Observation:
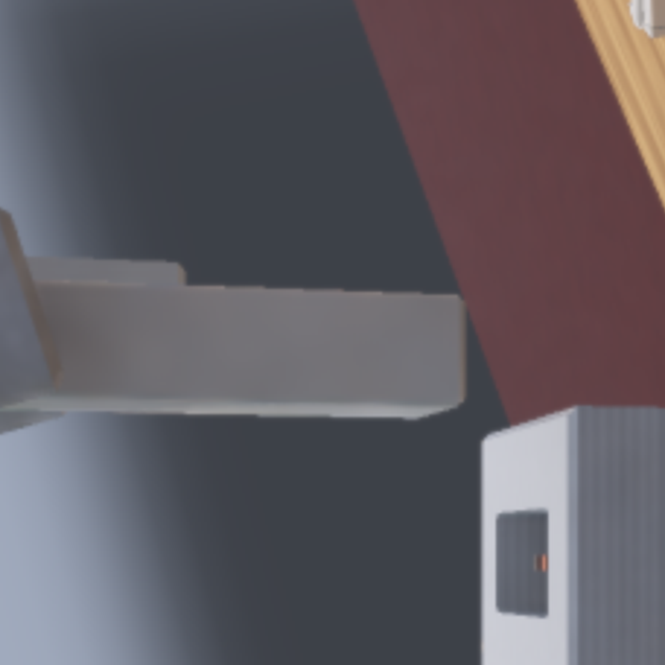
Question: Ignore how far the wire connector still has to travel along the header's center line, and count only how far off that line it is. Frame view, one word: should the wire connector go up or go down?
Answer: down
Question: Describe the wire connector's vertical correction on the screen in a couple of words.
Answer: Move it down
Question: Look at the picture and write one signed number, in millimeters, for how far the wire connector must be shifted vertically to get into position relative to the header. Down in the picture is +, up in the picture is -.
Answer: +10 mm
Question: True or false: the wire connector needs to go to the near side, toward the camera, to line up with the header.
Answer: False
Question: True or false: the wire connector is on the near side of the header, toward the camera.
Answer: True
